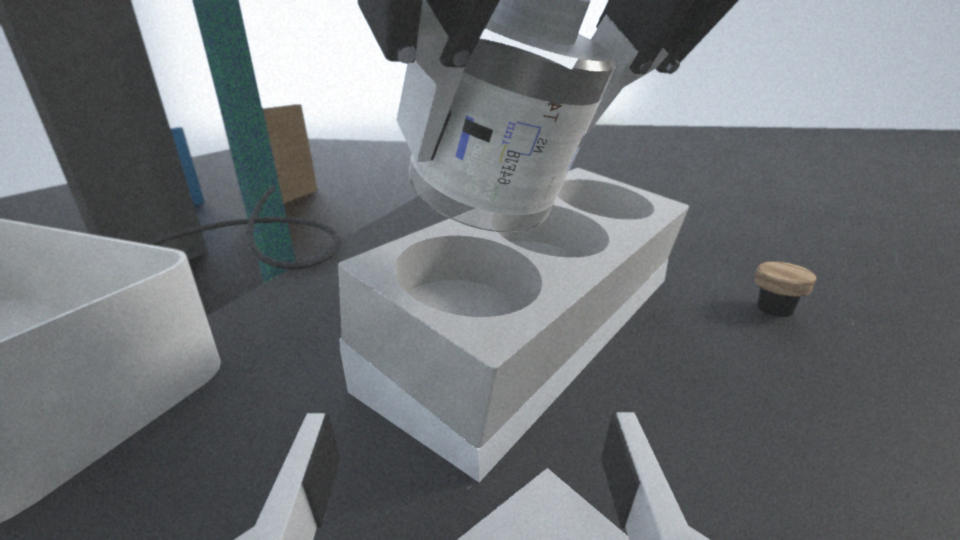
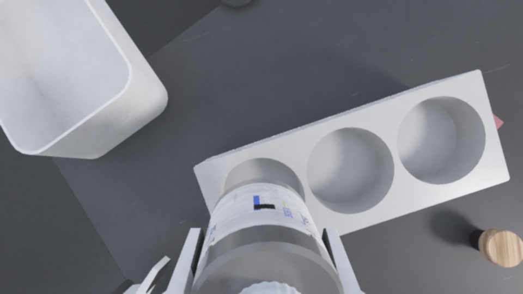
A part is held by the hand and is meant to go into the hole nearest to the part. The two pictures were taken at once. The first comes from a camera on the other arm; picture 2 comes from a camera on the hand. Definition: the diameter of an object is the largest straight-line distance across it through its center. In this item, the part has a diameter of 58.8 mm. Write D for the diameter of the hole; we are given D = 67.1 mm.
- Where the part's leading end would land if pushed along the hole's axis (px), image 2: (260, 202)
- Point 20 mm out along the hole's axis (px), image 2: (261, 209)
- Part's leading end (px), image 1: (479, 190)
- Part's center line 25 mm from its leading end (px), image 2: (262, 248)

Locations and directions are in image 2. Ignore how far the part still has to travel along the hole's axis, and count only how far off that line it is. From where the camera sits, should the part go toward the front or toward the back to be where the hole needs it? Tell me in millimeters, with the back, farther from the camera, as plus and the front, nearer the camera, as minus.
-1.0 mm
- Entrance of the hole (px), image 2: (261, 200)
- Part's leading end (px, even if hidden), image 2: (259, 221)
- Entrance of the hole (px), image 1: (469, 270)
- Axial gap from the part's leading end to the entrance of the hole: 39.3 mm
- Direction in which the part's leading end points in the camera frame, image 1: [-0.26, 0.75, 0.62]
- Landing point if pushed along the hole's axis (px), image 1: (468, 272)
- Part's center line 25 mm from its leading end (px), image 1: (497, 133)
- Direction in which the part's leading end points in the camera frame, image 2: [-0.05, -0.26, 0.96]
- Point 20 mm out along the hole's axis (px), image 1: (474, 231)

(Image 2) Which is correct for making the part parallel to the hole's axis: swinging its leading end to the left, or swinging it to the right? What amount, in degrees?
3.6° right

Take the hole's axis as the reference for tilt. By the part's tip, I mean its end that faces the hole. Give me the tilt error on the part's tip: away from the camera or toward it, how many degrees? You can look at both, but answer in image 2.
Toward the camera, 10.7°
